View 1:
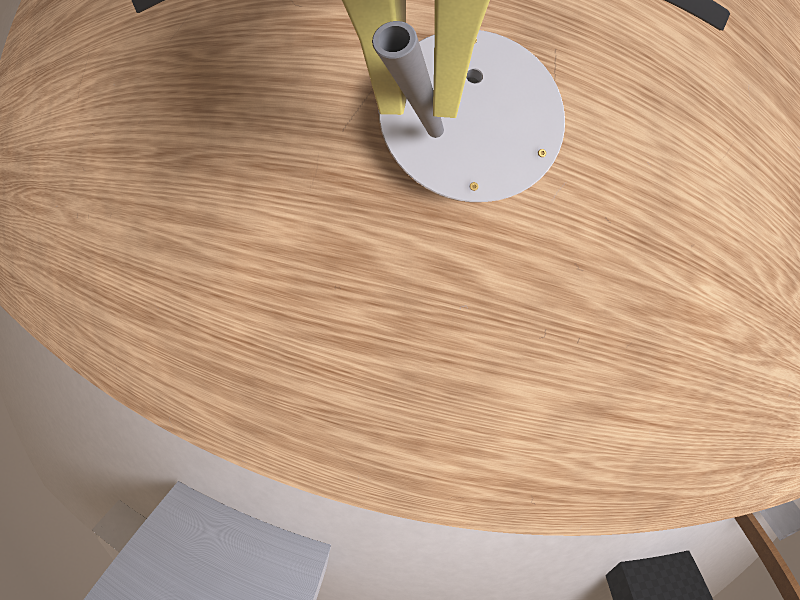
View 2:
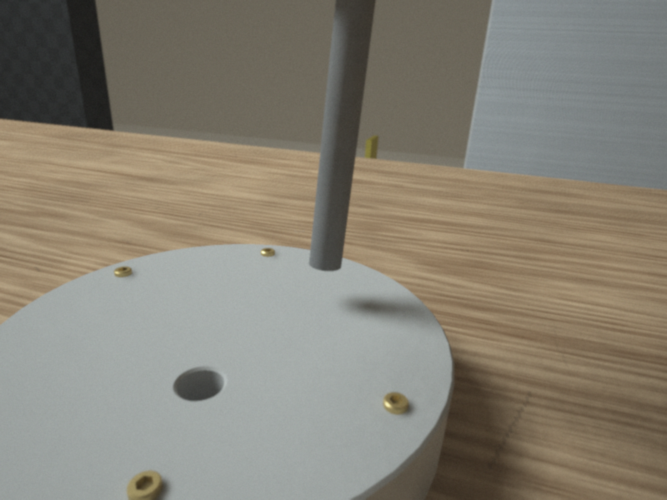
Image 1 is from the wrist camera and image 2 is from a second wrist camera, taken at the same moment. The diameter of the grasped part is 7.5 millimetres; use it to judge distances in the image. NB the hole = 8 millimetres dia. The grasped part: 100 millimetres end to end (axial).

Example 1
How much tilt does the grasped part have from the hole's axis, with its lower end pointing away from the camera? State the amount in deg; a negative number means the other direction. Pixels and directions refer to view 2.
-2.6

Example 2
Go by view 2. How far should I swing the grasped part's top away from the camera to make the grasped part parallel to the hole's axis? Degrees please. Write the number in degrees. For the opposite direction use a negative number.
-2.6

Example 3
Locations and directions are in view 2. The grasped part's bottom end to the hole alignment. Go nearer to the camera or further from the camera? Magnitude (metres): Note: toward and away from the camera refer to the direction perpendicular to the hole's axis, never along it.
nearer, 0.027 m

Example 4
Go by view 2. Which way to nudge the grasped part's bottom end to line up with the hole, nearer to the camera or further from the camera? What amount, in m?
nearer, 0.027 m

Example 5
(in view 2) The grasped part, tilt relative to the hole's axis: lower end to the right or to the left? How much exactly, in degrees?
left, 3.8 deg

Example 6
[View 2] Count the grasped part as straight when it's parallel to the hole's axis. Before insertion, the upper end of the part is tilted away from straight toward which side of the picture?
Right

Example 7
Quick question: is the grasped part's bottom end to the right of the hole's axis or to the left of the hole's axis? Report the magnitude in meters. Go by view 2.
right, 0.024 m
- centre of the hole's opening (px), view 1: [474, 75]
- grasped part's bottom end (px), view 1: [435, 129]
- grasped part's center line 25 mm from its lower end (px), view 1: [431, 119]
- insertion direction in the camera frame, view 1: [0.11, -0.28, 0.95]
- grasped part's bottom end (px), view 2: [325, 264]
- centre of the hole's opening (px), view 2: [200, 382]
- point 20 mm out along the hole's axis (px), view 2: [191, 278]
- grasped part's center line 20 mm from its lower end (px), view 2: [335, 178]
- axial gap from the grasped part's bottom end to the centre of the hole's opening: 0.009 m
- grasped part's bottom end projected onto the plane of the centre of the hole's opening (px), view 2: [323, 300]
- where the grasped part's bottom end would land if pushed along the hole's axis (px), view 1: [435, 134]
